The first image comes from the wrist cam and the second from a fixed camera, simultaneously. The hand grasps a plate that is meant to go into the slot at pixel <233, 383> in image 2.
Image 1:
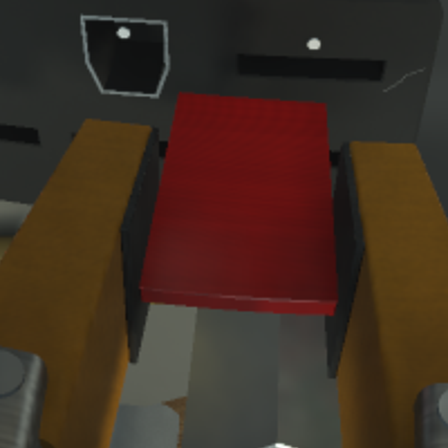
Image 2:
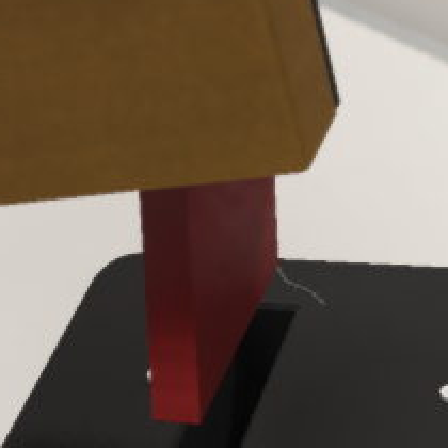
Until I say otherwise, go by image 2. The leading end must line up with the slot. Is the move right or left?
Right
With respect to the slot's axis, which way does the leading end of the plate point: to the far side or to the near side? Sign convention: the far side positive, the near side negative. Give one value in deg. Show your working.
Leading end at (219, 340)
10 mm back along its center line: (211, 204)
If it were straight, that would be at (211, 204)
The difference has a component of 0.0 px to the near side
At about 6.46 px/mm, that's 0.0 / 6.46 = 0.0 mm
Its rear end leans asin(0.0 / 10) = 0° that way
Answer: 0
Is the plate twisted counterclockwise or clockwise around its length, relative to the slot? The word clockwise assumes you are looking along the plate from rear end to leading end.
Clockwise
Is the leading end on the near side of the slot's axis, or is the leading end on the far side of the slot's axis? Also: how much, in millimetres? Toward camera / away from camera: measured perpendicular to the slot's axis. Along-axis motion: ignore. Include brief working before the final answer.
Image 2: leading end at (219, 340), slot at (233, 383)
Image 1: leading end at (251, 105), slot at (311, 69)
Let g be the gap along the axis, d the offset away from image 2's camera, and s the offset to the right in image 2
s ≈ -0.8 mm
In image 2 it looks 2.8 mm out along the axis: 0.88 g + 0.47 d = 2.8
In image 1 it looks -9.5 mm across the axis (right is positive): 0.99 d + 0.12 s = -9.5
Solving: g = 8.3 mm, d = -9.5 mm
Answer: 9.5 mm to the near side
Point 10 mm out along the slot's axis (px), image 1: (313, 108)
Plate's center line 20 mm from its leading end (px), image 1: (245, 199)
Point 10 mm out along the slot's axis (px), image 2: (226, 254)
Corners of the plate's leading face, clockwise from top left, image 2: (236, 263), (279, 266), (200, 426), (153, 422)
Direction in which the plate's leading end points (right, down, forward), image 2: [0.05, 0.95, 0.31]
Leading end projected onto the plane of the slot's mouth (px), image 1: (254, 73)
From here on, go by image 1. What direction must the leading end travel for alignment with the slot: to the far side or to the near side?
Near side
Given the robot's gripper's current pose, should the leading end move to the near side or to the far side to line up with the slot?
Near side
